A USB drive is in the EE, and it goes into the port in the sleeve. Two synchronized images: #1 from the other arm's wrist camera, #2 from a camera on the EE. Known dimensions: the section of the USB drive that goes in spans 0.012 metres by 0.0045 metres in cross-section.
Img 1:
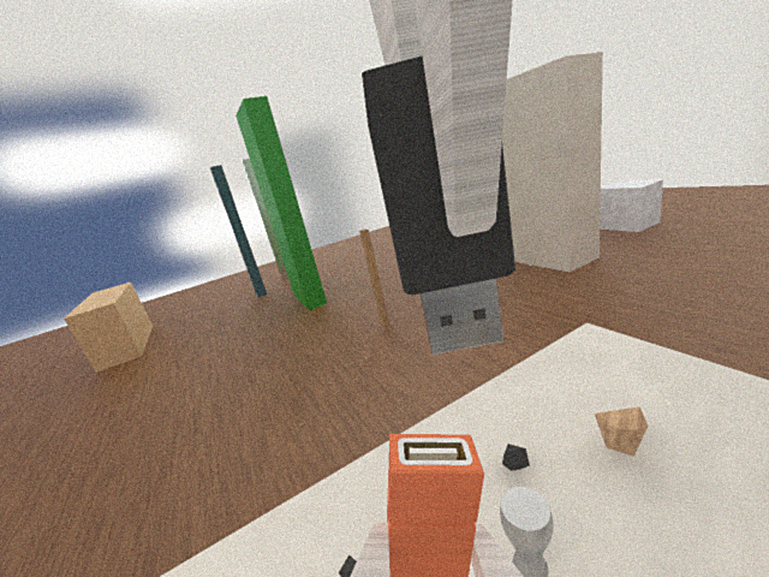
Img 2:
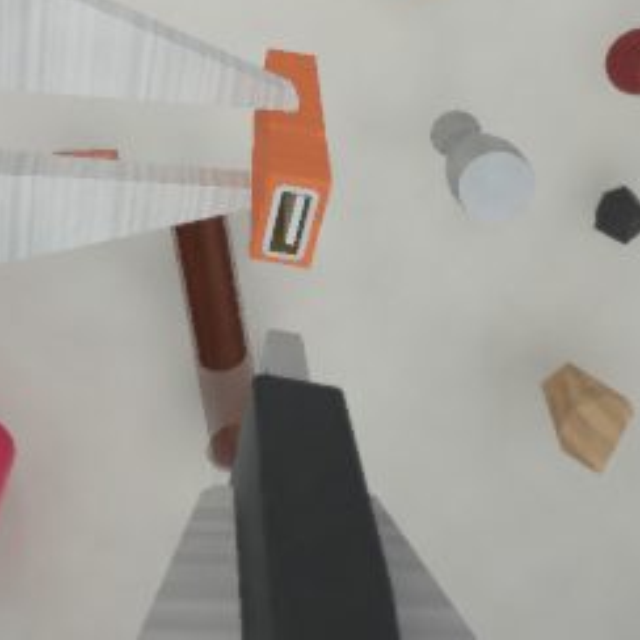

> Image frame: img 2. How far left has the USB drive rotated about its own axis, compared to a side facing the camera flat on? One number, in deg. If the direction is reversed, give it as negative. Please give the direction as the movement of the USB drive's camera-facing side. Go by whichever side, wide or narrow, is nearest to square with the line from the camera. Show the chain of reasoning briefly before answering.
Across its leading end, its midline runs from (258, 368) to (292, 374)
Square to the camera, that would run from (258, 372) to (292, 369)
So it's rolled about 18° right
Final answer: -18
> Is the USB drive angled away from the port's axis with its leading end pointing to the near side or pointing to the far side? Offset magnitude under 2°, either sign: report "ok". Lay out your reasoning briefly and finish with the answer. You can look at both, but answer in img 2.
If it were straight, the USB drive would be seen about 50° from end-on
It's seen about 36° from end-on
Its back end leans 50 - 36 = 14° to the near side, so its leading end points to the far side
Final answer: far side
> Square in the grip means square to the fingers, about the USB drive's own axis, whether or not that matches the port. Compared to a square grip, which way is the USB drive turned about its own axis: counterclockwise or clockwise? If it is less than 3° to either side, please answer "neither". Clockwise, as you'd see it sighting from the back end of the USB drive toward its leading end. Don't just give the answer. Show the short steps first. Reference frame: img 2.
Across its leading end, its midline runs from (258, 368) to (292, 374)
Square in the fingers, that would run from (258, 370) to (292, 372)
So it's rolled about 8° clockwise
Final answer: clockwise
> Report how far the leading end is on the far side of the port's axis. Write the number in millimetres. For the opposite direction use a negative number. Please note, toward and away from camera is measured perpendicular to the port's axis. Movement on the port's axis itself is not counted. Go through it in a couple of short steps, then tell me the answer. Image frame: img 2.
Img 2: leading end at (275, 371), port at (289, 223)
Img 1: leading end at (465, 342), port at (434, 451)
Let g be the gap along the axis, d the offset away from img 2's camera, and s the offset to the right in img 2
s ≈ -2.6 mm
In img 2 it looks 18.4 mm out along the axis: 0.64 g + 0.77 d + 0.01 s = 18.4
In img 1 it looks 3.6 mm across the axis (right is positive): 0.91 d - 0.42 s = 3.6
Solving: g = 25.5 mm, d = 2.8 mm
Final answer: 2.8
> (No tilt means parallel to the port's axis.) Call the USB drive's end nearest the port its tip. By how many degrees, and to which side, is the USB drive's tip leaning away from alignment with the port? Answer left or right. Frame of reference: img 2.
4 degrees, left
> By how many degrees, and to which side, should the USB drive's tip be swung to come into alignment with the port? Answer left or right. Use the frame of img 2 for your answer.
4 degrees, right
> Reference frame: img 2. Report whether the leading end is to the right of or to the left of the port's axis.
left
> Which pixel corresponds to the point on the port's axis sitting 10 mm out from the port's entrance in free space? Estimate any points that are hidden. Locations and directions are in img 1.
(437, 409)
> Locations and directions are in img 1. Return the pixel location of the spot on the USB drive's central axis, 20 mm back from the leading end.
(446, 227)
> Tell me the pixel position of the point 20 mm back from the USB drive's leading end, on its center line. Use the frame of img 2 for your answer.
(291, 498)
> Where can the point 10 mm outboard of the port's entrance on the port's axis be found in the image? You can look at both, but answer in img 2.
(291, 268)
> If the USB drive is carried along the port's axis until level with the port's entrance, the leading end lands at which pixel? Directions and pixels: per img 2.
(273, 237)
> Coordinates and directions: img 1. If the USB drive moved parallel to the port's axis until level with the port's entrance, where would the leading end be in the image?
(452, 459)
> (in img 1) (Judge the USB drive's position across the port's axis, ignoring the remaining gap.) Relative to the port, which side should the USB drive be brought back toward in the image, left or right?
Left
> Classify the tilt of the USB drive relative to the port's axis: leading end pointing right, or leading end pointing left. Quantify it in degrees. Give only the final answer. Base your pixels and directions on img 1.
14° right
